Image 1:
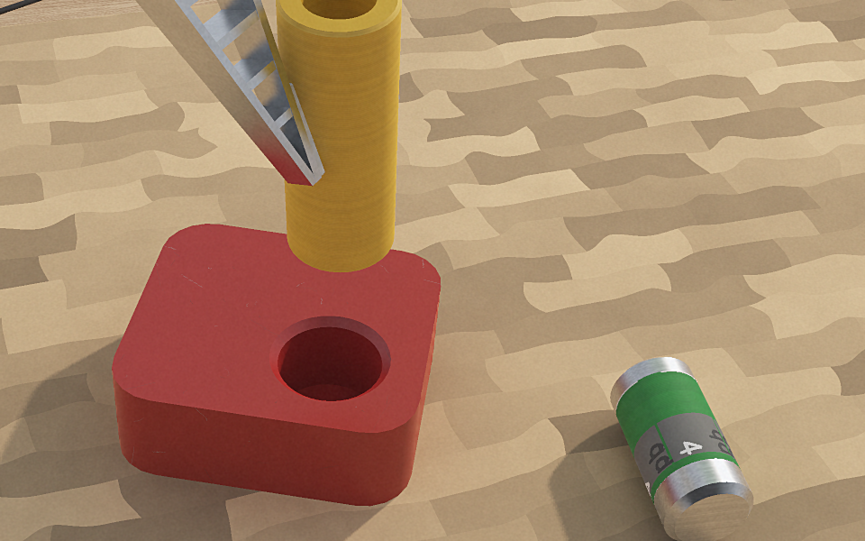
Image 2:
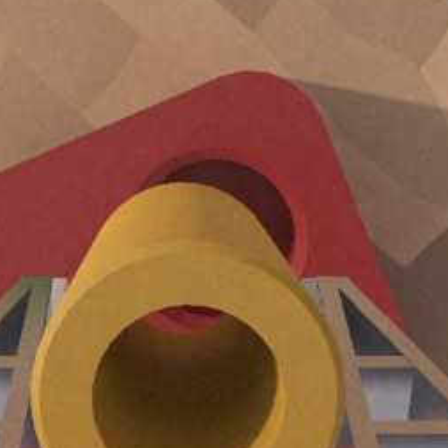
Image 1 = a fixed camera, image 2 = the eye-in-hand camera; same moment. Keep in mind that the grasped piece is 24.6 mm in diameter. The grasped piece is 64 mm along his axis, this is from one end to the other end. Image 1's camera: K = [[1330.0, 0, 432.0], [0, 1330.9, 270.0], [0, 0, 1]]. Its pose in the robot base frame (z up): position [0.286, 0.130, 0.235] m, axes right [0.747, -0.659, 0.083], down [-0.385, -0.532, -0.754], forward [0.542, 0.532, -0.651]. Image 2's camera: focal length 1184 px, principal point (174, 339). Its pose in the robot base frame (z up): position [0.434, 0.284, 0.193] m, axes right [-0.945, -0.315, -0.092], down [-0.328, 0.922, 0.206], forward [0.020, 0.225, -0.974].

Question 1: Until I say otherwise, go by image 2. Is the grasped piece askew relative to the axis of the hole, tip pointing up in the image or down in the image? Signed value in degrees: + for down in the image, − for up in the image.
0

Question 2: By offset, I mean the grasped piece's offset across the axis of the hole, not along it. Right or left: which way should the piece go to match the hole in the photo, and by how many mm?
Right, 2 mm

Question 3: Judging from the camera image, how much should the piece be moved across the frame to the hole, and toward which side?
2 mm toward the right
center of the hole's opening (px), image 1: (330, 357)
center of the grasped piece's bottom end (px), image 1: (340, 234)
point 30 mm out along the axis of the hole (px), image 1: (334, 265)
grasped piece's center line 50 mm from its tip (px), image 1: (339, 56)
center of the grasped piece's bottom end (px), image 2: (182, 277)
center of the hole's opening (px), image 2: (214, 241)
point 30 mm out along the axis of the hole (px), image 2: (202, 268)
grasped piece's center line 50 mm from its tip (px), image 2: (186, 360)
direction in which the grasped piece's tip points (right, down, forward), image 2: [0.00, -0.20, 0.98]
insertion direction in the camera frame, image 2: [0.09, -0.21, 0.97]
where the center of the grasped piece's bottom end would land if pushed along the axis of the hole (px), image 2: (202, 240)
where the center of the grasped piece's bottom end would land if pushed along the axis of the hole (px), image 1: (334, 352)
